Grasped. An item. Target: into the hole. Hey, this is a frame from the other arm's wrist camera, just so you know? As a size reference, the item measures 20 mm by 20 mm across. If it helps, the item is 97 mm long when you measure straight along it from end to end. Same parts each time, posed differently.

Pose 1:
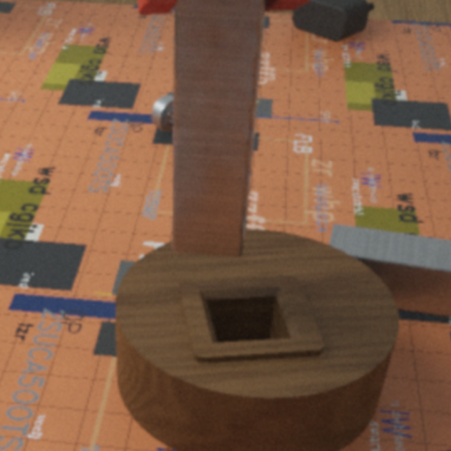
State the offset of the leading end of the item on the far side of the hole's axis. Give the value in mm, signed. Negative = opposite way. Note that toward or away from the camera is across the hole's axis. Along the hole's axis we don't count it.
8.4
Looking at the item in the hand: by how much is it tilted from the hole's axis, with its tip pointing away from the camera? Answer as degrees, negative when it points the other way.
3

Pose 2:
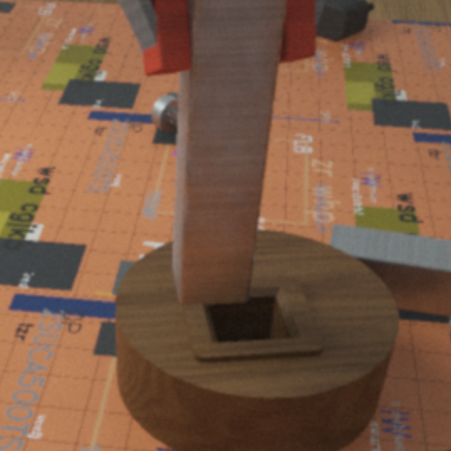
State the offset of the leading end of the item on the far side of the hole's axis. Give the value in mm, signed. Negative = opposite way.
-2.5
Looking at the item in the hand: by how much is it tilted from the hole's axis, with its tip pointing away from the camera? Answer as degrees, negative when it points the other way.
3
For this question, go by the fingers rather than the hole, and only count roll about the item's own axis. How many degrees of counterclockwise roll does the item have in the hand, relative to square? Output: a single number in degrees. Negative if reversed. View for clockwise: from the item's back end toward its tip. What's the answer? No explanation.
-9

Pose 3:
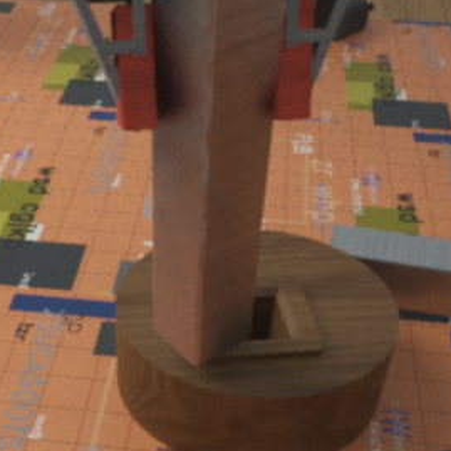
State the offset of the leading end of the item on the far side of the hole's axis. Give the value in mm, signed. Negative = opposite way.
-19.9
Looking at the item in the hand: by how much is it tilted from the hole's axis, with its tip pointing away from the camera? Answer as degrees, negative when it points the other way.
4
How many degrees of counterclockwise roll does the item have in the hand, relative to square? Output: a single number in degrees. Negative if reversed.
31

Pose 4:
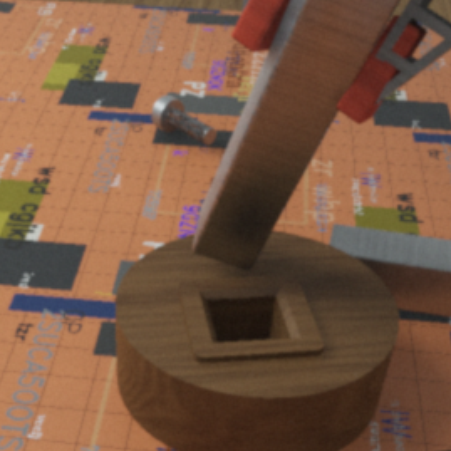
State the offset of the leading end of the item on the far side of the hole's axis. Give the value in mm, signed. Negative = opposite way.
30.5
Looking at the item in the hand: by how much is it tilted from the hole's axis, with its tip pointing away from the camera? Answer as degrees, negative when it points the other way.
15
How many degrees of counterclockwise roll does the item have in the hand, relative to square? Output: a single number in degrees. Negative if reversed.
23

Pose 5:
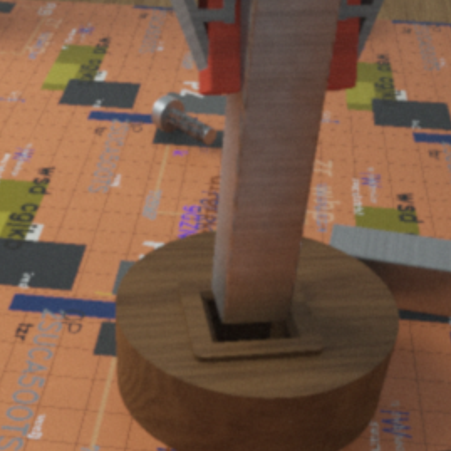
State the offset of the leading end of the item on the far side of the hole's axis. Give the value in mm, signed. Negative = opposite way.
0.0
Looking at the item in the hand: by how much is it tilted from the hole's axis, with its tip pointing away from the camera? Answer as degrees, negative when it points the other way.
0
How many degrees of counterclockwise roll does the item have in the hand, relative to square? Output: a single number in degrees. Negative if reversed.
0

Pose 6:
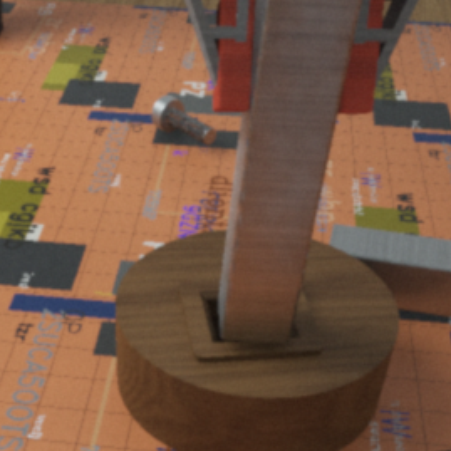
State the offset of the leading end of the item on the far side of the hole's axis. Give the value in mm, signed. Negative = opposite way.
-6.1
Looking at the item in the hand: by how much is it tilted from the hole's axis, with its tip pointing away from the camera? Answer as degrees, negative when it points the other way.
0
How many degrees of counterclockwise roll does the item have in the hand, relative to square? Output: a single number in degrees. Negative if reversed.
0

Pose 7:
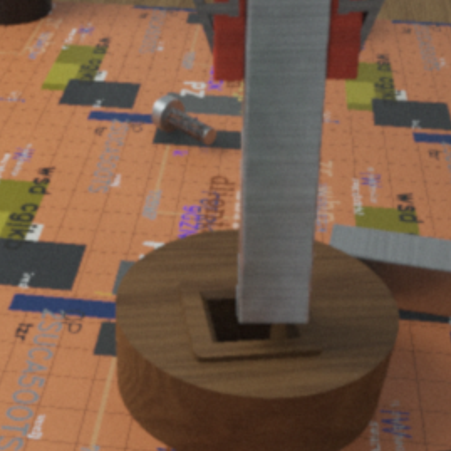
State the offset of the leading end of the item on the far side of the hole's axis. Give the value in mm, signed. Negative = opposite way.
-4.6
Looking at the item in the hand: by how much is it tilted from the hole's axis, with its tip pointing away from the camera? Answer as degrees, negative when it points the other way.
-18
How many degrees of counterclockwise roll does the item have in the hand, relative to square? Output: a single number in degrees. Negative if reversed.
1

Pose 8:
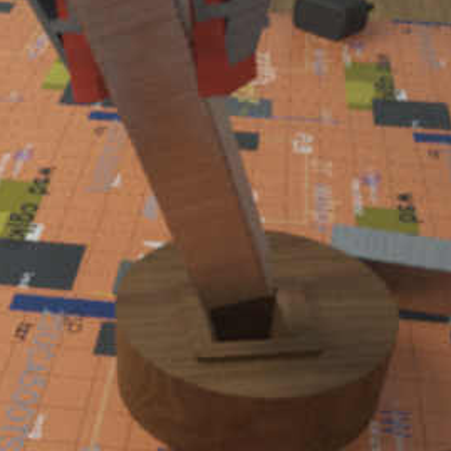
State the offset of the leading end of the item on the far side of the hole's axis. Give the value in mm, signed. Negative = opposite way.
-4.0
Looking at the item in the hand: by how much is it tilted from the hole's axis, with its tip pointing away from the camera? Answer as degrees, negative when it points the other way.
14
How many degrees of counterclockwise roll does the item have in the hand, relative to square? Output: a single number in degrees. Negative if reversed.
21
